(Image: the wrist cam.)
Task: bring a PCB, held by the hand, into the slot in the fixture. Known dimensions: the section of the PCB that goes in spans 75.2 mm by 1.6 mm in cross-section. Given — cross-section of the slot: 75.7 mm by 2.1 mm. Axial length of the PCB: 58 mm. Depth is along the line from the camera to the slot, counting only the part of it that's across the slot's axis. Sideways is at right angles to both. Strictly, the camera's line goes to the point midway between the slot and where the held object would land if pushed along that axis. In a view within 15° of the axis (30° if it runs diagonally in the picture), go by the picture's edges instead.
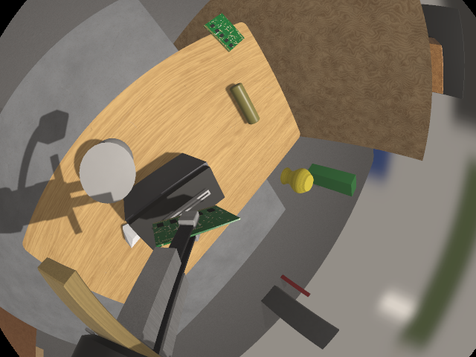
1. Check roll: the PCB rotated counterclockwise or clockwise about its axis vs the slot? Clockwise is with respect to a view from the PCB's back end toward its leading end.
Clockwise
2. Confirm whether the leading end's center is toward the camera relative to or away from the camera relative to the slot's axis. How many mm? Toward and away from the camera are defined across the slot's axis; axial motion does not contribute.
Toward, 2 mm
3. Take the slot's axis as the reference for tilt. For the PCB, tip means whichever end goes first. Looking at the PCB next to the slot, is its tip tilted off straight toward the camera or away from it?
Its tip is tilted off away from the camera.
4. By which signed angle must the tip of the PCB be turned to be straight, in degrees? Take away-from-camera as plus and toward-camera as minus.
-13°
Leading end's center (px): x=184, y=214
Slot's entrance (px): x=182, y=211
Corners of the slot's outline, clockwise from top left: x=157, y=229, x=207, y=192, x=207, y=194, x=158, y=231
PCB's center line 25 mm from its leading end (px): x=190, y=221
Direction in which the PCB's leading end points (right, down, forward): [-0.52, -0.09, 0.85]
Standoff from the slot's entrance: 10 mm
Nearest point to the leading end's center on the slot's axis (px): x=185, y=215
